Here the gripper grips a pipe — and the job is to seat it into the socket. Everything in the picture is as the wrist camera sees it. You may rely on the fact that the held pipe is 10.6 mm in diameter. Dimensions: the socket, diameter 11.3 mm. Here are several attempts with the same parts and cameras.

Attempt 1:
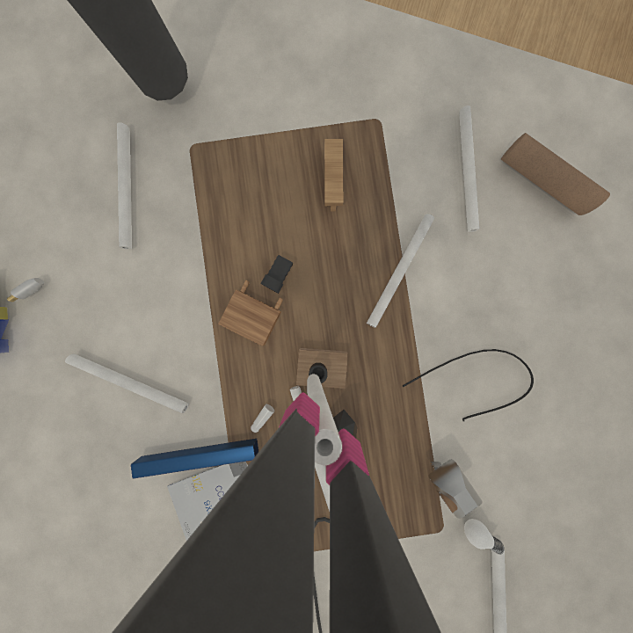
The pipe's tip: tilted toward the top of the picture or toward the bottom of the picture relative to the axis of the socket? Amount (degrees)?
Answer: 6 degrees down
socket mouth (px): (318, 374)

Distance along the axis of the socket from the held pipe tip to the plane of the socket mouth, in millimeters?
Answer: Unclear when looking along the axis: probably 0 to 23 mm. A side view would help.

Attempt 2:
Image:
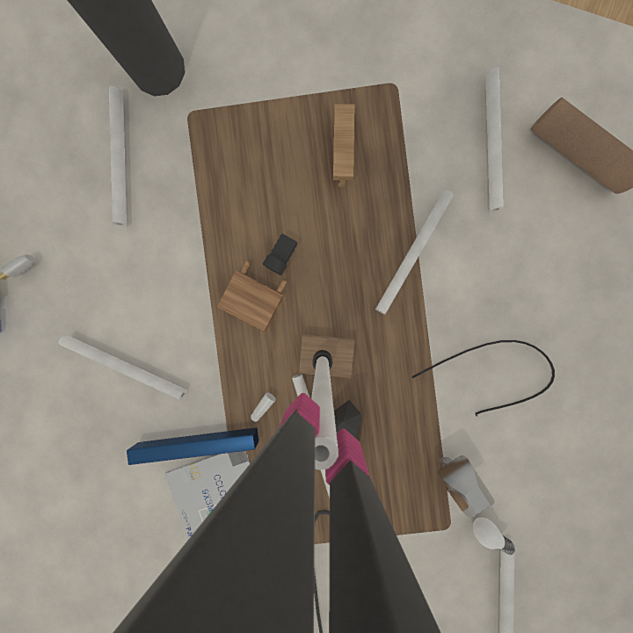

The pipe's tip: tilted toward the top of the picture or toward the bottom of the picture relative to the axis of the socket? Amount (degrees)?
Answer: 0 degrees
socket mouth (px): (322, 362)

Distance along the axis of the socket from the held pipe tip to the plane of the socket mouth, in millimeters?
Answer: Unclear when looking along the axis: probably 0 to 7 mm. A side view would help.

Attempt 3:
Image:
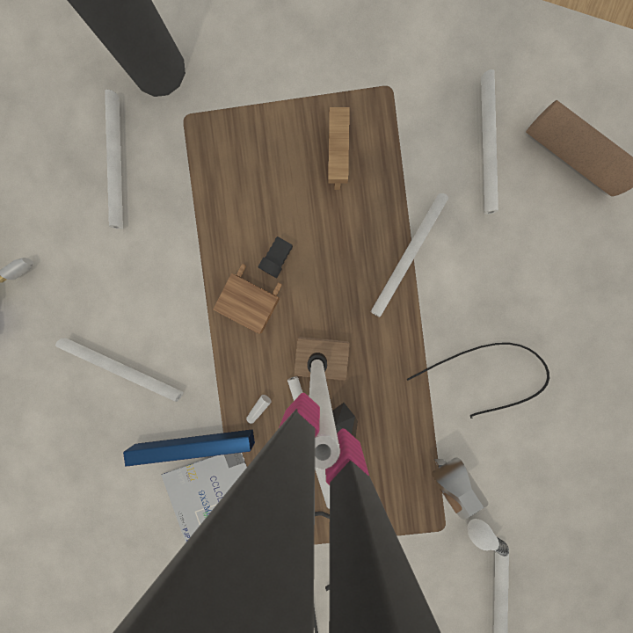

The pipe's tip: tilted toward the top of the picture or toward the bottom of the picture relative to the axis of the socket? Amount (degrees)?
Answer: 2 degrees down
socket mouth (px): (317, 365)

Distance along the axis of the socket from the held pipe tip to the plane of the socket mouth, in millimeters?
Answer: Unclear when looking along the axis: probably 0 to 8 mm. A side view would help.

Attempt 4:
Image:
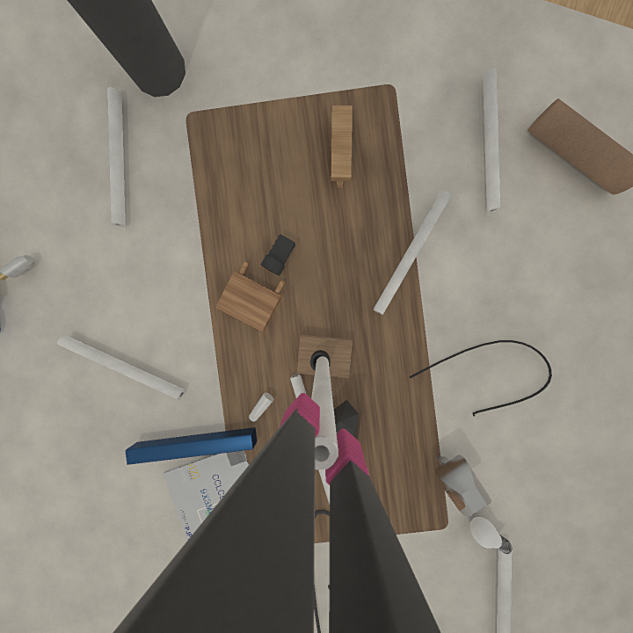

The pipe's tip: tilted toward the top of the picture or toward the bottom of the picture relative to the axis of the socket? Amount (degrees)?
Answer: 0 degrees
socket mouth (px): (320, 362)

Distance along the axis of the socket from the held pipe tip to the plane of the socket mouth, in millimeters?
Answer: Unclear when looking along the axis: probably 0 to 8 mm. A side view would help.

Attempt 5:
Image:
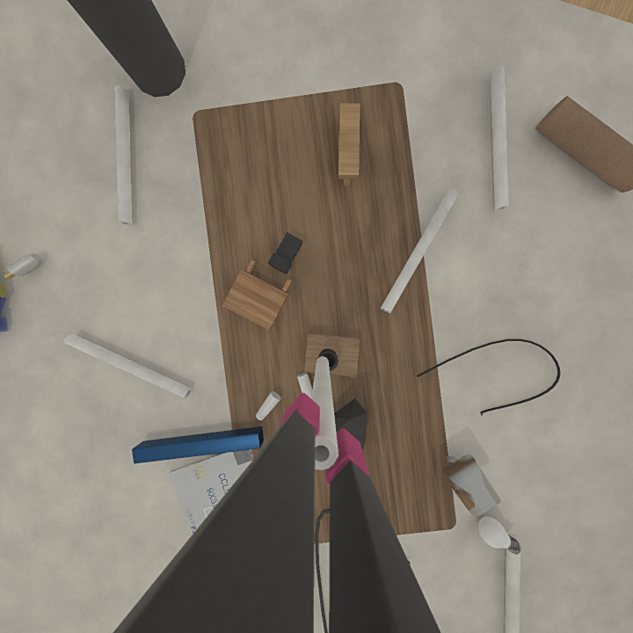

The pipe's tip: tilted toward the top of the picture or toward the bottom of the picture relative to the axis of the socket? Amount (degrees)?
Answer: 0 degrees
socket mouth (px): (328, 361)

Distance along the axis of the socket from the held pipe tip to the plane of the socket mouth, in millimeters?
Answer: Unclear when looking along the axis: probably 0 to 7 mm. A side view would help.

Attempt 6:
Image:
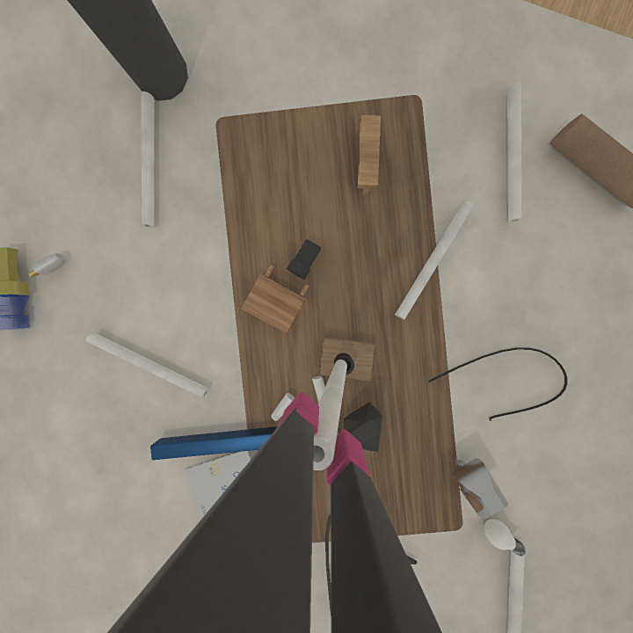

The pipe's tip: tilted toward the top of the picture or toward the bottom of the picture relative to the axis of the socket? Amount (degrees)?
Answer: 1 degree down
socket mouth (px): (344, 365)

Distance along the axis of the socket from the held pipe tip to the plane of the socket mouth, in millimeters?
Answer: Unclear when looking along the axis: probably 0 to 15 mm. A side view would help.

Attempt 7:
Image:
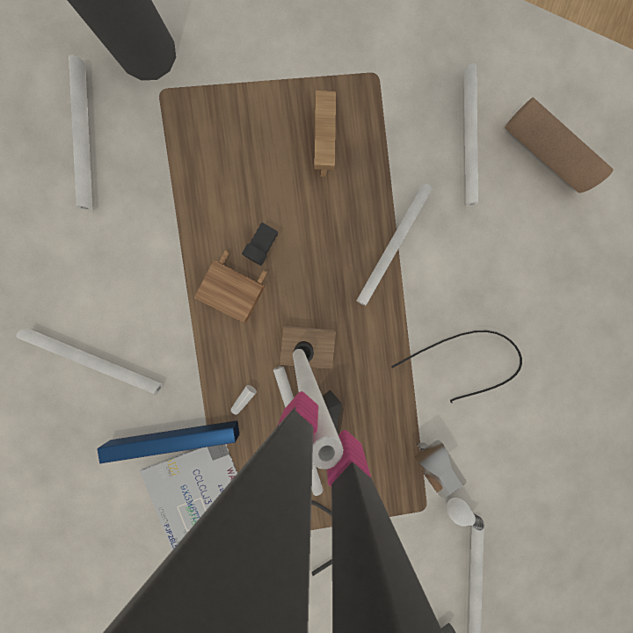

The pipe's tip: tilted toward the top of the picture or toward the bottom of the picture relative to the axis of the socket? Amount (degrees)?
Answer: 2 degrees up
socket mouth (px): (303, 353)

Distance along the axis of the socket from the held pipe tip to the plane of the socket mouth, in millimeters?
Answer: Unclear when looking along the axis: probably 0 to 8 mm. A side view would help.

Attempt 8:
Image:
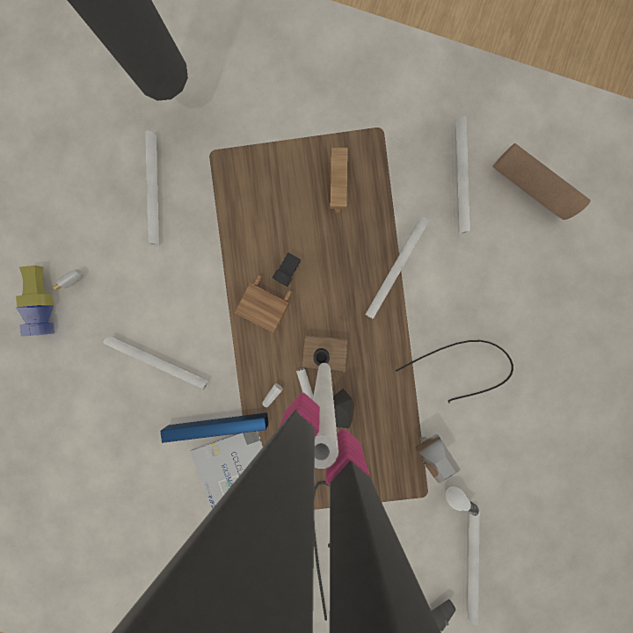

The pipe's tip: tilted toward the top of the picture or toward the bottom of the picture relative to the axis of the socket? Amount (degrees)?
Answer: 3 degrees down
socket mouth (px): (321, 358)

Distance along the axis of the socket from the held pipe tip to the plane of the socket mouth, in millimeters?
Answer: Unclear when looking along the axis: probably 30 to 56 mm. A side view would help.
